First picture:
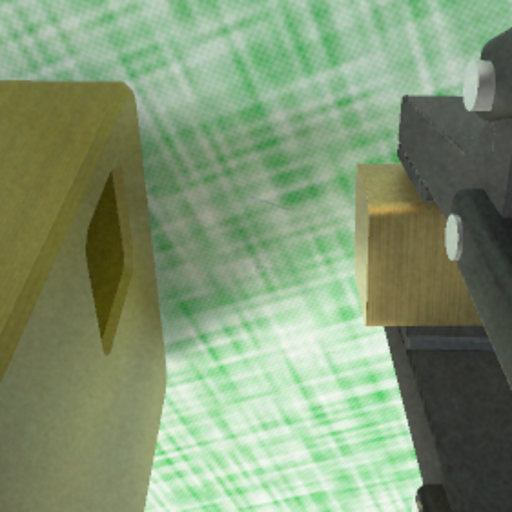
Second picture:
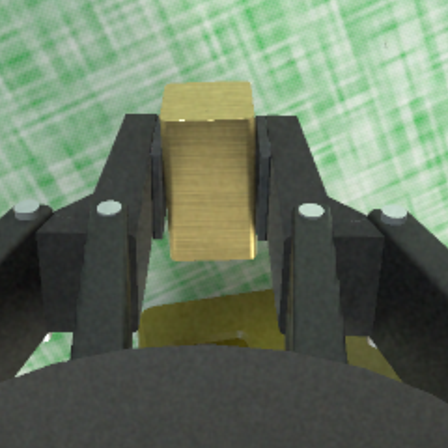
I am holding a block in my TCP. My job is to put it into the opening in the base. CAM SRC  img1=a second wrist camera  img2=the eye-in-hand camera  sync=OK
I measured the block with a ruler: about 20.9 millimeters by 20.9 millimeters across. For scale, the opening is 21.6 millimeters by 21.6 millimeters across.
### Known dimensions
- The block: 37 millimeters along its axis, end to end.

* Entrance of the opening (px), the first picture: (113, 254)
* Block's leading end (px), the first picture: (360, 241)
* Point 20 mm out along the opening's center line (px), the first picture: (239, 256)
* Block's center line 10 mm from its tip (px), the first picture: (422, 240)
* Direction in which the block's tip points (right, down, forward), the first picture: [-1.00, 0.02, 0.05]
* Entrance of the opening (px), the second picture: (215, 367)
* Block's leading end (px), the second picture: (213, 234)
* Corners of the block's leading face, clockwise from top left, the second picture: (174, 212), (252, 209), (256, 259), (169, 261)
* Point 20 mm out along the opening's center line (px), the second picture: (215, 308)
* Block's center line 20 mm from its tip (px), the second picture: (210, 165)
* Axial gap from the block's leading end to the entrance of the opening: 40 mm
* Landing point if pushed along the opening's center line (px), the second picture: (213, 354)
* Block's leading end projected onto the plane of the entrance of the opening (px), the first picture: (119, 238)
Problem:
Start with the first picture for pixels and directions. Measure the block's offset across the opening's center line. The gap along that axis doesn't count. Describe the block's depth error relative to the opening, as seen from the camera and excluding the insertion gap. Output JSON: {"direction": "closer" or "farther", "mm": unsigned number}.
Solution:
{"direction": "farther", "mm": 4}
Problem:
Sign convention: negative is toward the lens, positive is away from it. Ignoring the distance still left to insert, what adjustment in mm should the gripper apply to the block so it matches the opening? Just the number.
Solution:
-4
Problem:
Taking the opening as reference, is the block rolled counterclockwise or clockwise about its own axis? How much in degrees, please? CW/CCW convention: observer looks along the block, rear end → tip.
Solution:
13° clockwise
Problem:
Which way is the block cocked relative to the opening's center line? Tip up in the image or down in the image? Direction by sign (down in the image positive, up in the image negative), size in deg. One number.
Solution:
1
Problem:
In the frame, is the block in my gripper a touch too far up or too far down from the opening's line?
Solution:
up
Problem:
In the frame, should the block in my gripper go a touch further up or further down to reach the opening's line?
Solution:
down
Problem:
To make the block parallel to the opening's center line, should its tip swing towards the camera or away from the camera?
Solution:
Towards
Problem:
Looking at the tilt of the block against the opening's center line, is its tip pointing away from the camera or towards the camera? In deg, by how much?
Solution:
2° away
